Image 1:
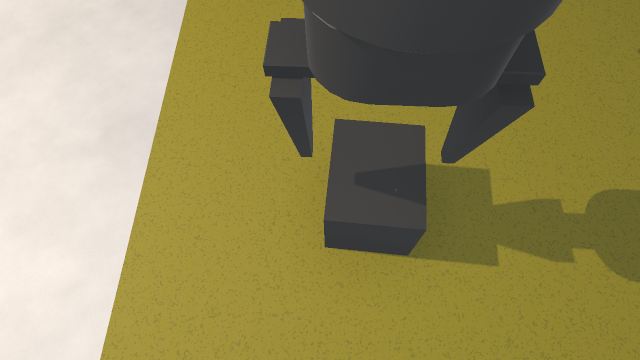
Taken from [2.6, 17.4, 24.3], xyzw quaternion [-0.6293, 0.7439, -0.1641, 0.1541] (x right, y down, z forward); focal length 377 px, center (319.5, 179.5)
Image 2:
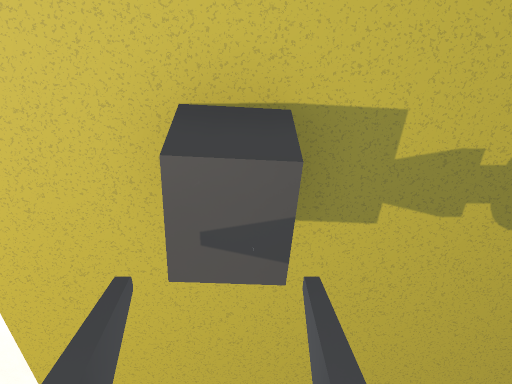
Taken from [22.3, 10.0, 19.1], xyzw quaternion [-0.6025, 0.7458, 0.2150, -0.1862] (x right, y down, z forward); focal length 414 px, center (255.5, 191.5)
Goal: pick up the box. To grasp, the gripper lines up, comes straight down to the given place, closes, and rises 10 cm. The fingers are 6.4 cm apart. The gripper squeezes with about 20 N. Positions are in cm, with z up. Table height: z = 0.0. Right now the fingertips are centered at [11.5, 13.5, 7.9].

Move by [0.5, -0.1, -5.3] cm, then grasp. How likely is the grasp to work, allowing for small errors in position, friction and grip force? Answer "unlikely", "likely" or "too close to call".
too close to call

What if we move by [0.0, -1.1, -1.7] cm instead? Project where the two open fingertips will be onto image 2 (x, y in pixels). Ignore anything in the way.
[167, 247] and [324, 247]

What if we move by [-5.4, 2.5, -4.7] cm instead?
[144, 296] and [262, 296]

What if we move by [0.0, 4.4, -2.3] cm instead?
[48, 259] and [197, 259]
